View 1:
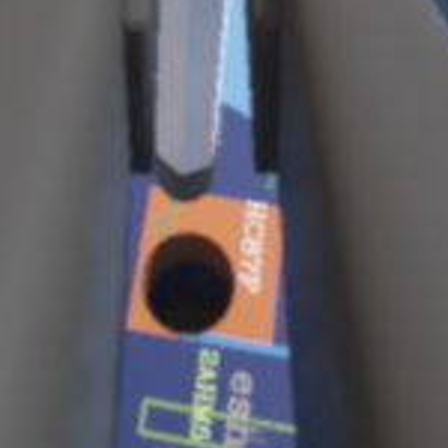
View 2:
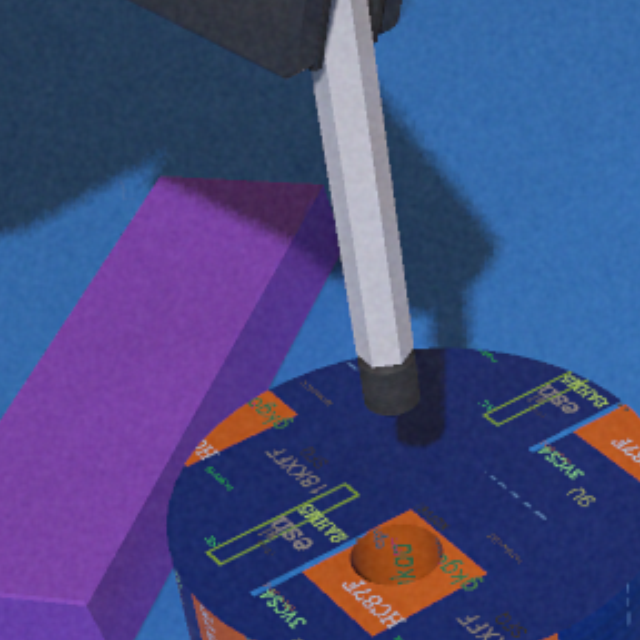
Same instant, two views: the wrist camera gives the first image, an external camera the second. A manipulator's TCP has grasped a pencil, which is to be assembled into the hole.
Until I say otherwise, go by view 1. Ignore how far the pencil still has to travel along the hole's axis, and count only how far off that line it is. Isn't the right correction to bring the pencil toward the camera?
Yes
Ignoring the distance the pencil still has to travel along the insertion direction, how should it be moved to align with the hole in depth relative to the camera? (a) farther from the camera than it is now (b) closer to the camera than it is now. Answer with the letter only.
b
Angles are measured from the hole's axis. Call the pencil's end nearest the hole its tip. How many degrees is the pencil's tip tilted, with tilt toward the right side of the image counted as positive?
-2°
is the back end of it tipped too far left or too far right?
right
